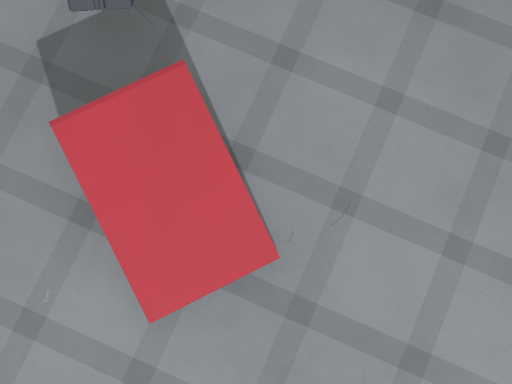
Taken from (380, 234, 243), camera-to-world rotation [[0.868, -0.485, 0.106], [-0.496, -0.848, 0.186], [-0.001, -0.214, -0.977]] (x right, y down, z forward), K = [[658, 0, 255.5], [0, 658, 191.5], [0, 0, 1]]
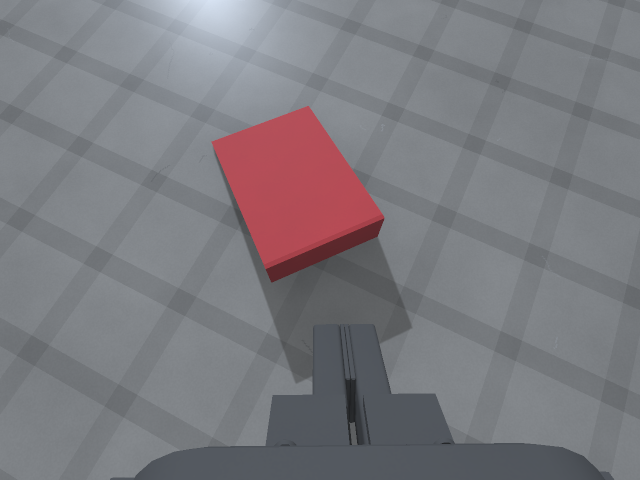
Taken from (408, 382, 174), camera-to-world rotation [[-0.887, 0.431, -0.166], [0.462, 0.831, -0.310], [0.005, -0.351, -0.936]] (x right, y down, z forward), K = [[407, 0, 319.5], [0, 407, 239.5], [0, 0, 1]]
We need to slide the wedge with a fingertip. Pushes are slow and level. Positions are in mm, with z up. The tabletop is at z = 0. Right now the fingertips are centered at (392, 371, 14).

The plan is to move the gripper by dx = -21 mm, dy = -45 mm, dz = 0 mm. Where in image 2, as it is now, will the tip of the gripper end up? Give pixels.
(335, 223)

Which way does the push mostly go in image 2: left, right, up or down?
up

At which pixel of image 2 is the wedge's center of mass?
(299, 198)

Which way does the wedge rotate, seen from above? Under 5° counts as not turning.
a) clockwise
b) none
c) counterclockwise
c
